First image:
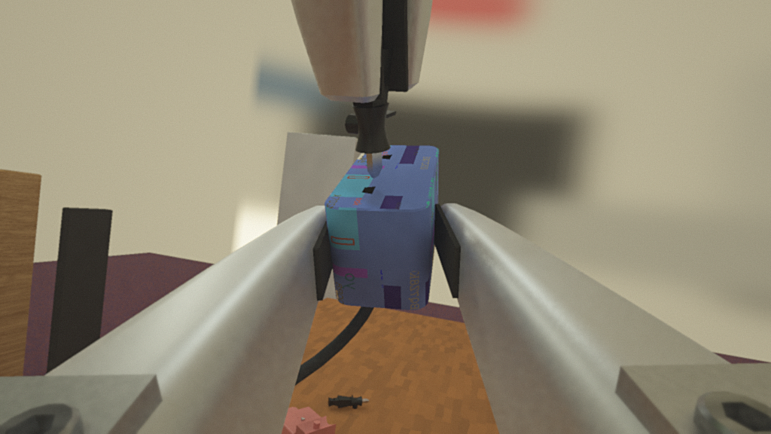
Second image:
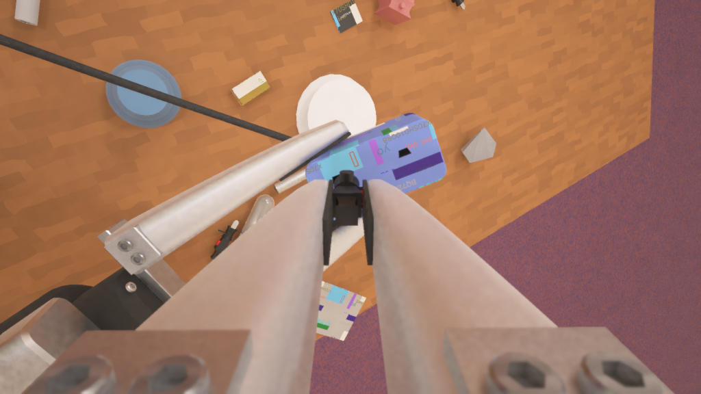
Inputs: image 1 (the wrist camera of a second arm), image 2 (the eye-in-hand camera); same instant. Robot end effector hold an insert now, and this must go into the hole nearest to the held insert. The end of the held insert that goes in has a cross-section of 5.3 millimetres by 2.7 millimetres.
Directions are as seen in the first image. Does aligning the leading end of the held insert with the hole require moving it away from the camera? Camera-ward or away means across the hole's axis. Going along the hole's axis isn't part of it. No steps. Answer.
No
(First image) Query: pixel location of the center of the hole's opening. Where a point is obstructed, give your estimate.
(368, 189)
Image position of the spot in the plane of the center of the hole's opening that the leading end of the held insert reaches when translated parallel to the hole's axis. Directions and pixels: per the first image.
(375, 185)
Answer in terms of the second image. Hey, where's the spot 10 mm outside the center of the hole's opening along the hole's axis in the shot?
(336, 184)
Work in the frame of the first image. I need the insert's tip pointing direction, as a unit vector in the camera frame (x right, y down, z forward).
[0.04, 0.89, 0.45]
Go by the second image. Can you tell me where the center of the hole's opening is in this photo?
(337, 178)
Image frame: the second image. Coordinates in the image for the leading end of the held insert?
(346, 179)
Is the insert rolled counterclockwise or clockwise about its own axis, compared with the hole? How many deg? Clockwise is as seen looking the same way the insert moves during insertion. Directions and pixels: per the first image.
Clockwise, 22°
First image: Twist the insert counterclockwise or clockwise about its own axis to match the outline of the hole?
Counterclockwise
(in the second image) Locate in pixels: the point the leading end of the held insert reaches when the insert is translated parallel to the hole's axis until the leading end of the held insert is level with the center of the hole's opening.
(346, 177)
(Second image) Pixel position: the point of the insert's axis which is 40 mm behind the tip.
(346, 208)
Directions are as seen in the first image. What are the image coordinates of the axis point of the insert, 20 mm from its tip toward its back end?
(370, 112)
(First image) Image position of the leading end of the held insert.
(374, 176)
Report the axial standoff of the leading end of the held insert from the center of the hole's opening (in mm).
2.7 mm
